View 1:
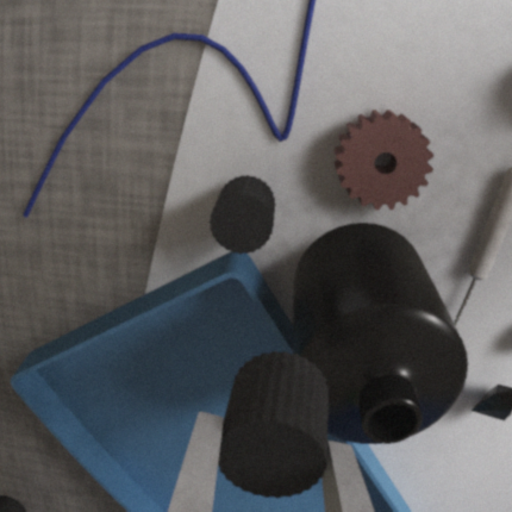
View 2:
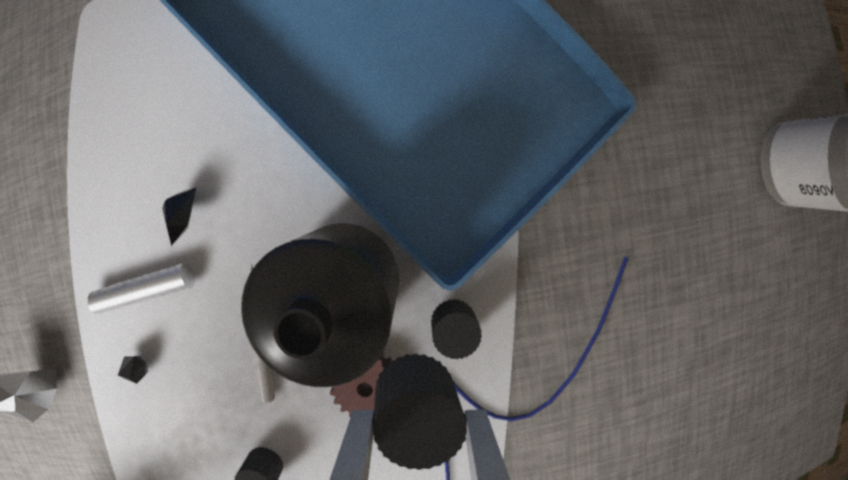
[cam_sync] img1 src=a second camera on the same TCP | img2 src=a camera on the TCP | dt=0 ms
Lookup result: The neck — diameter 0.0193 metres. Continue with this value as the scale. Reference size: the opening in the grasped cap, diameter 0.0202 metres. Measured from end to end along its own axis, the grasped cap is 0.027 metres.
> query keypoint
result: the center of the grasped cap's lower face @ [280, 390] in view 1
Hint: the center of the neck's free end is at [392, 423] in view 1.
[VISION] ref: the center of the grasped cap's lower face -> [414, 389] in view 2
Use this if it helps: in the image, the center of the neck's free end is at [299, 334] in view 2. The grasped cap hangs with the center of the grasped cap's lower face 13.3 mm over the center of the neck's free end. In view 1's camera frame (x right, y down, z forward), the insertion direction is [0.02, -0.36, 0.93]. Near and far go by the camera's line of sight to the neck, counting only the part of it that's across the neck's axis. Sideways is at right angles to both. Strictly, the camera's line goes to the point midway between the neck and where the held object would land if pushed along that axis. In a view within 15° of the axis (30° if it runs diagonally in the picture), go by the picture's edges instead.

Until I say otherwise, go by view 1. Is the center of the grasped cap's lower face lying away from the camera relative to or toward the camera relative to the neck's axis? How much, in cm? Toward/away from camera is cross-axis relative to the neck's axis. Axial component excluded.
toward, 2.91 cm
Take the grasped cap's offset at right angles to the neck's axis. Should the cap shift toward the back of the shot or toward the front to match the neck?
Toward the back
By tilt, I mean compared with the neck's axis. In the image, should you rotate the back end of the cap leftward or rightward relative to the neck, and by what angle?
Rightward, 3.4°
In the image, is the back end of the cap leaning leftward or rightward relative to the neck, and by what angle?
Leftward, 3.4°
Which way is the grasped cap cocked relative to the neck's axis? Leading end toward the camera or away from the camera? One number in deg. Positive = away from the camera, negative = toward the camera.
1.4
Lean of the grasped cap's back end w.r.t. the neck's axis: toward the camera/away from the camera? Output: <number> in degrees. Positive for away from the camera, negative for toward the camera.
-1.4
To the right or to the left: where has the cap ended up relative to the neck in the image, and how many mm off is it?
To the left, 30.9 mm
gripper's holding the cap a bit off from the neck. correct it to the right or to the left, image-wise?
to the right
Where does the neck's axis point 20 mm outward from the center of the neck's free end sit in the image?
[402, 468]
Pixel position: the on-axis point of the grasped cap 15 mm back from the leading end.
[275, 427]
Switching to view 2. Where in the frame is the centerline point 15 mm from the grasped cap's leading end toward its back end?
[417, 411]
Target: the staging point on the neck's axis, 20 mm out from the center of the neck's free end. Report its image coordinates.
[282, 355]
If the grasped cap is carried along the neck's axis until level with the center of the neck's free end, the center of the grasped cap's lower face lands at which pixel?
[415, 373]
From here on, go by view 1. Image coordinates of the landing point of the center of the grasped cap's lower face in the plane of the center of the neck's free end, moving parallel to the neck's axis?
[281, 362]
